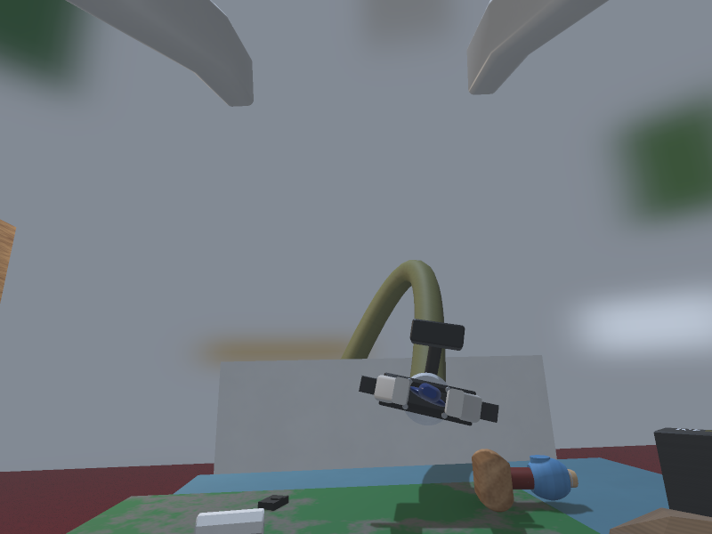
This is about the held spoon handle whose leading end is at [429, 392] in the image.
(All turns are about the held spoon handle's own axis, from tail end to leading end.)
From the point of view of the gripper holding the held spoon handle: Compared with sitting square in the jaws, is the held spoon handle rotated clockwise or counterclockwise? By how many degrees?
counterclockwise, 14 degrees
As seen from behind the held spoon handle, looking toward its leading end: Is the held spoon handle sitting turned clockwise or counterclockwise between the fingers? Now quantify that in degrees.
counterclockwise, 14 degrees
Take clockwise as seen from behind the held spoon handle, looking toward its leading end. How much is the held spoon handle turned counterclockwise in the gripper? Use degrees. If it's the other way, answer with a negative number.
+14
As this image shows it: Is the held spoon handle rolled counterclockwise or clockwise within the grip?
clockwise
